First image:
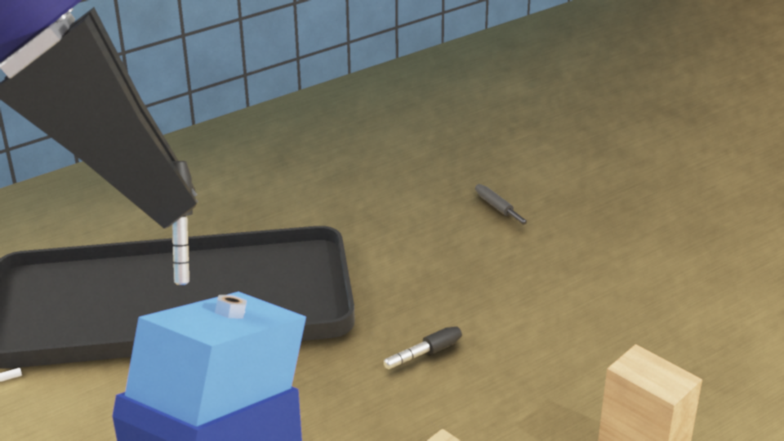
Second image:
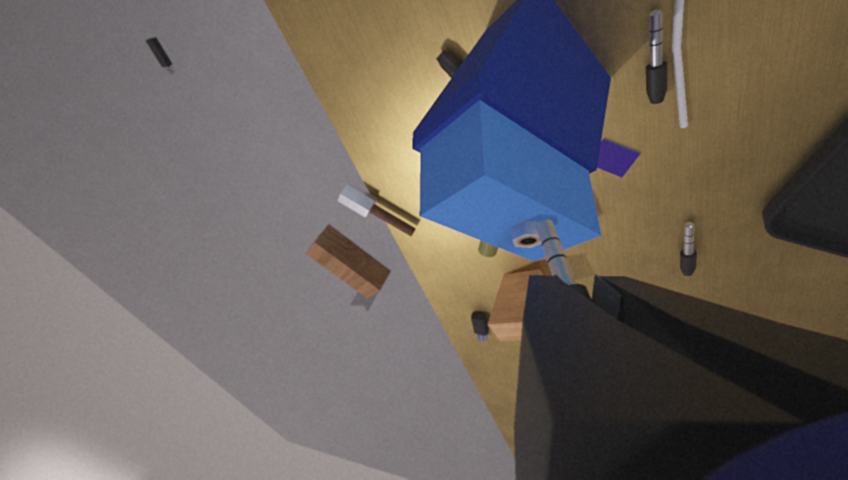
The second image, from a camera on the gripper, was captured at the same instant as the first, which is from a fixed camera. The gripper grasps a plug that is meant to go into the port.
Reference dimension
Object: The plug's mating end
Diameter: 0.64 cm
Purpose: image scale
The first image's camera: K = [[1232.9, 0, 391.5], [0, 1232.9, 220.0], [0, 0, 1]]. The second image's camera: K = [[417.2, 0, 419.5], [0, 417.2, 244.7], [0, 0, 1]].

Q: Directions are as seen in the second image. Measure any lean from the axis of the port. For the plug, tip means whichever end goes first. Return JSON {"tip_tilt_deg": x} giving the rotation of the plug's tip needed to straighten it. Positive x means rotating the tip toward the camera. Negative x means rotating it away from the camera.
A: {"tip_tilt_deg": 9}
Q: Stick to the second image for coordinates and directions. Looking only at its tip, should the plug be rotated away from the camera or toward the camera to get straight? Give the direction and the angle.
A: Toward the camera, 9°
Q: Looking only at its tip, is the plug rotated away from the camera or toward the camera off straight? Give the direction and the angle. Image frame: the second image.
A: Away from the camera, 9°
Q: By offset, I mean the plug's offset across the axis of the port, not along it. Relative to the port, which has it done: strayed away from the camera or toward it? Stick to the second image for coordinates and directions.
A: toward
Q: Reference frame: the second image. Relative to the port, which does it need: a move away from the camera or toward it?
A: away
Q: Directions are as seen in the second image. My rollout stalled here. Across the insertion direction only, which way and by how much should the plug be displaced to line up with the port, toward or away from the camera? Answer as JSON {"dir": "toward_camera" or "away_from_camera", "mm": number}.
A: {"dir": "away_from_camera", "mm": 22}
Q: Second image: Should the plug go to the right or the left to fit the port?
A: It should go to the left.
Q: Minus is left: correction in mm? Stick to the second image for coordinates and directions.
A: -6 mm
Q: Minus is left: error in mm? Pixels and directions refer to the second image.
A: 6 mm
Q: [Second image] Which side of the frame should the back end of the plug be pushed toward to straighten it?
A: Left
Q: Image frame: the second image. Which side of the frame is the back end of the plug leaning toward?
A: Right
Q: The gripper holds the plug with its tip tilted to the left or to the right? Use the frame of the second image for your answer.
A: The tip is tilted to the left.
